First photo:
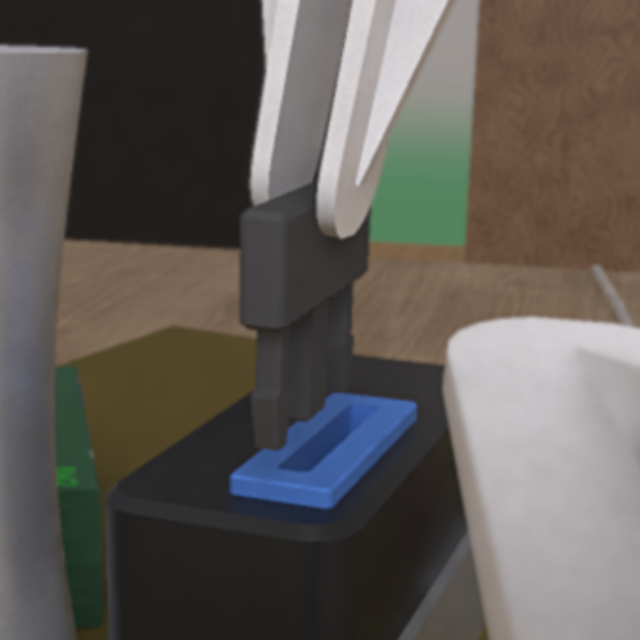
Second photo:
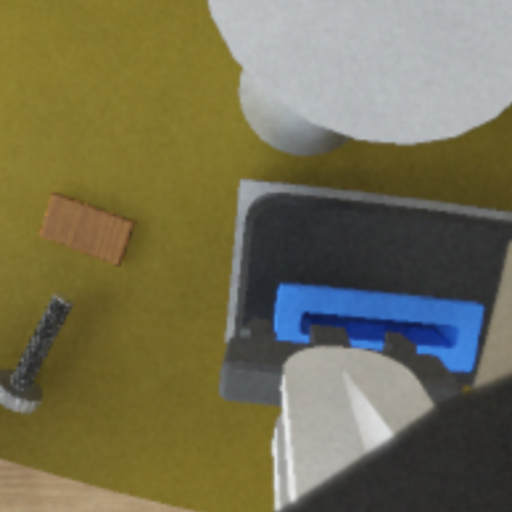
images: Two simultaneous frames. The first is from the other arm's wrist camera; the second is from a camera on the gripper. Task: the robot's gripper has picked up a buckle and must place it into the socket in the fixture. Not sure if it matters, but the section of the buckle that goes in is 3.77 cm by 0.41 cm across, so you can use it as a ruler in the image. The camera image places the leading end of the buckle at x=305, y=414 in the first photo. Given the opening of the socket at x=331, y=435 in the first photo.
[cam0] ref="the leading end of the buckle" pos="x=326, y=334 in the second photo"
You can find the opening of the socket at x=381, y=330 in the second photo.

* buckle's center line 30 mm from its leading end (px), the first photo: x=310, y=230
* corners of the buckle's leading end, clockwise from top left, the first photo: x=253, y=447, x=327, y=383, x=350, y=386, x=278, y=451
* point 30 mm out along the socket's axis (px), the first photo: x=336, y=263
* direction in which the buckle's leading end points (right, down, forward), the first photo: [-0.03, 0.94, 0.33]
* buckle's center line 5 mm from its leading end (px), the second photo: x=328, y=340
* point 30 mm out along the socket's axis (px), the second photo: x=412, y=369
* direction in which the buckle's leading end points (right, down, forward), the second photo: [0.07, -0.21, 0.98]
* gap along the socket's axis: 7.9 mm
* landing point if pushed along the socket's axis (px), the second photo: x=322, y=325
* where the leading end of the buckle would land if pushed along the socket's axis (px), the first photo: x=304, y=460
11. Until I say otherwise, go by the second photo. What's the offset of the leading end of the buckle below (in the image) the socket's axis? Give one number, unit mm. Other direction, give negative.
-1.1
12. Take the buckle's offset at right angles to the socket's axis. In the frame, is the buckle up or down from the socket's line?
It's up from the line in the frame.
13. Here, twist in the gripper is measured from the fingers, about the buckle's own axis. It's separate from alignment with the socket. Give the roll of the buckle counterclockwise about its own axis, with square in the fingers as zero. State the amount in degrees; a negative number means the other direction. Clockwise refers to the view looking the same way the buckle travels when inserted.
1
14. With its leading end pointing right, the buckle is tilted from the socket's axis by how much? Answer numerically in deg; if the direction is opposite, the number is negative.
2
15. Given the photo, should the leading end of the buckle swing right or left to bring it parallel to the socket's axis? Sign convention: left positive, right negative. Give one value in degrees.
2
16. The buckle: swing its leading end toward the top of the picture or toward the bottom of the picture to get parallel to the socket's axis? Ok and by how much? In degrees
down, 1 degree
